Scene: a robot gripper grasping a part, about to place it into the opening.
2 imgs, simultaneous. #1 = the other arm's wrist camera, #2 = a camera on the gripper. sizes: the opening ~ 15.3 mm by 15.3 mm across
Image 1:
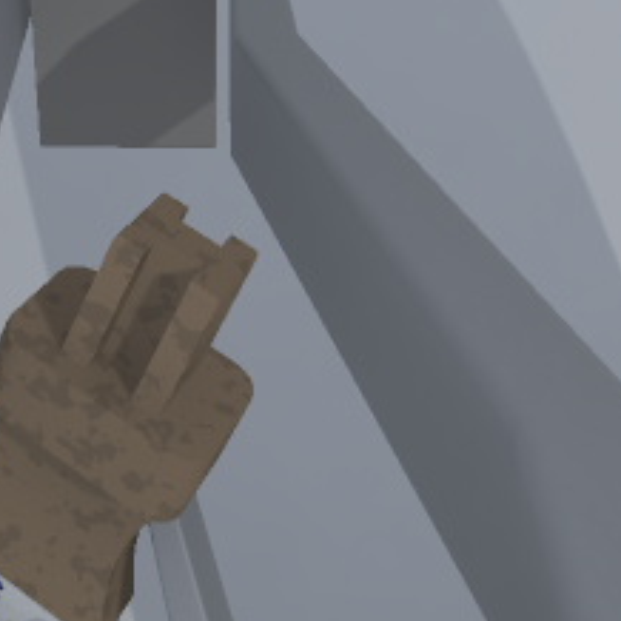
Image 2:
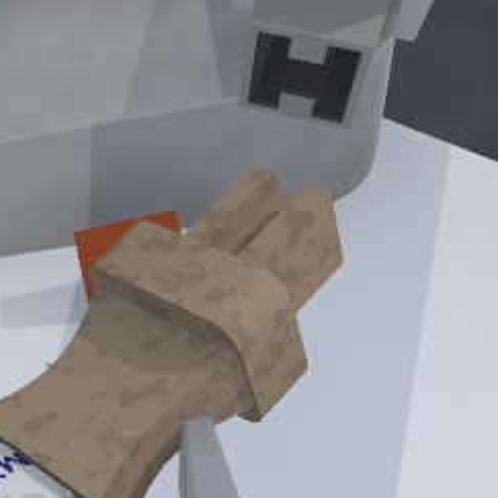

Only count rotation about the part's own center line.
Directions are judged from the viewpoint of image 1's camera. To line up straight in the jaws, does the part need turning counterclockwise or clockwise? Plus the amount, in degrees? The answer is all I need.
counterclockwise, 24°
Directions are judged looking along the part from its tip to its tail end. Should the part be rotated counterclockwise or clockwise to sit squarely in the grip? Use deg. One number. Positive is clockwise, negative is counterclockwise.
-24
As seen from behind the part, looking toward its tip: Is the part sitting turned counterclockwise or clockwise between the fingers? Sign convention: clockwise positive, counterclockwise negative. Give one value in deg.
-24
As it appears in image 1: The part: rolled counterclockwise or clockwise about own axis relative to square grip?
clockwise
